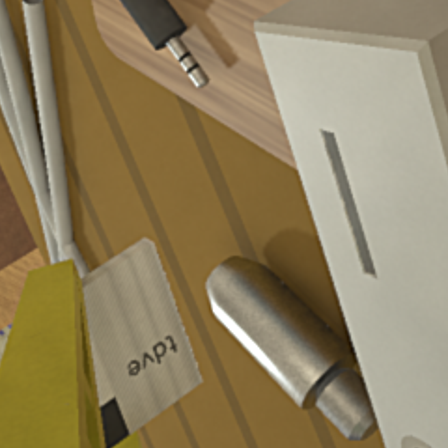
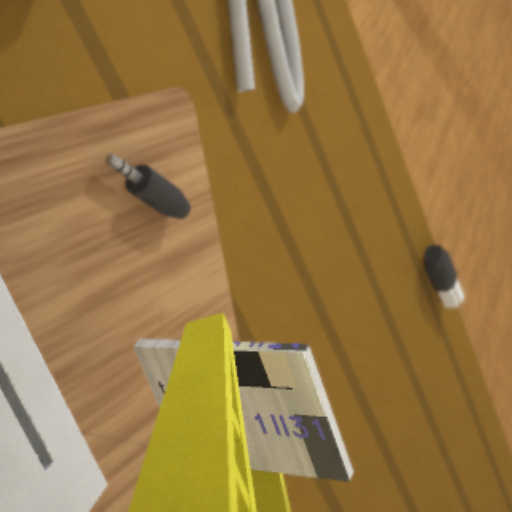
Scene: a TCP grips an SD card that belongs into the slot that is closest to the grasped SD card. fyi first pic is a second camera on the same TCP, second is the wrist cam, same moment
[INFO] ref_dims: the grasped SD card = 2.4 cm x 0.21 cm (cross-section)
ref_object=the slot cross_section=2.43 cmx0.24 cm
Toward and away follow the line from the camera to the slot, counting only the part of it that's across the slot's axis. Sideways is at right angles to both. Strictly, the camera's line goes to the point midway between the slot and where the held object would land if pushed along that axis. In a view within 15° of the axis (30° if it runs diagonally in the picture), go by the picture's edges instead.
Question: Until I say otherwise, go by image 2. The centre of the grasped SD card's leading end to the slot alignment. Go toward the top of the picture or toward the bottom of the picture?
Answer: Down
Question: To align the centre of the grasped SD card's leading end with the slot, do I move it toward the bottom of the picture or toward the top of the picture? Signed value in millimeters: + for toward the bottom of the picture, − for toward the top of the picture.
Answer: 5.2
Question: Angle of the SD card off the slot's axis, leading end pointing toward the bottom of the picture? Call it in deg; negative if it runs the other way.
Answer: 0
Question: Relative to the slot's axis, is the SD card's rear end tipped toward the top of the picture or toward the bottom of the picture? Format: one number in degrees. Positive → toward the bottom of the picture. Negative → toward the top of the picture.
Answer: 0
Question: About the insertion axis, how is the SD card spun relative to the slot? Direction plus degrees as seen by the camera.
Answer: CW 2°
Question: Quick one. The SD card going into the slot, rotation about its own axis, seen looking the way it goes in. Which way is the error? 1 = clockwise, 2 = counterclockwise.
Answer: 1
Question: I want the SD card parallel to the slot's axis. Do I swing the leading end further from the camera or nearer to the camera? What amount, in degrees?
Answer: 0°
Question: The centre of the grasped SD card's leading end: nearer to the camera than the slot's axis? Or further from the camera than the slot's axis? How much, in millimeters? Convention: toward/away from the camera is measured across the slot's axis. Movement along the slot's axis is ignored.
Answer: Further, 2.3 mm
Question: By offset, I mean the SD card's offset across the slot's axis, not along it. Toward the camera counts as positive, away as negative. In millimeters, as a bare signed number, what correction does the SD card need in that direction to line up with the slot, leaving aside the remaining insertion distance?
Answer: 2.3
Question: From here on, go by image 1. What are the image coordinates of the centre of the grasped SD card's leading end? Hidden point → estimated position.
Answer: x=175, y=310
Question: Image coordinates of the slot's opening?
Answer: x=349, y=205
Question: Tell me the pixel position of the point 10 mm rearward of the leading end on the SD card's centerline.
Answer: x=118, y=349
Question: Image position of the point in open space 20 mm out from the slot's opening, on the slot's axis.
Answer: x=246, y=275
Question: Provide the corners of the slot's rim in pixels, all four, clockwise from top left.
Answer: x=321, y=130, x=333, y=133, x=376, y=277, x=364, y=272
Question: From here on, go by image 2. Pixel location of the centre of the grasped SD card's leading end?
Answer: x=160, y=400
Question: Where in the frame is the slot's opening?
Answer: x=23, y=417
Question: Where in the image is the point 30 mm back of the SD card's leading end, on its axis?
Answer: x=317, y=413
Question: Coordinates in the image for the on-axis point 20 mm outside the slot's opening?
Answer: x=104, y=427
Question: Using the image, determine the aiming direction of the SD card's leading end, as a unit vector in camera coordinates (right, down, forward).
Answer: [-0.82, 0.11, 0.56]
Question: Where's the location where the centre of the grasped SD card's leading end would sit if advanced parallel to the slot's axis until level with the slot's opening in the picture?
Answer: x=37, y=389
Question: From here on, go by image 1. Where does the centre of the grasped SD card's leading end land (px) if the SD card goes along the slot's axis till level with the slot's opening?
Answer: x=326, y=207
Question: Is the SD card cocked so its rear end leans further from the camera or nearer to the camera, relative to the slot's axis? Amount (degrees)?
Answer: 0°
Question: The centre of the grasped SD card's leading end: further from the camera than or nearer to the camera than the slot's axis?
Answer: Further
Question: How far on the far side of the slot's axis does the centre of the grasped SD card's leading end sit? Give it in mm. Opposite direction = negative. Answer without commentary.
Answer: 5.5
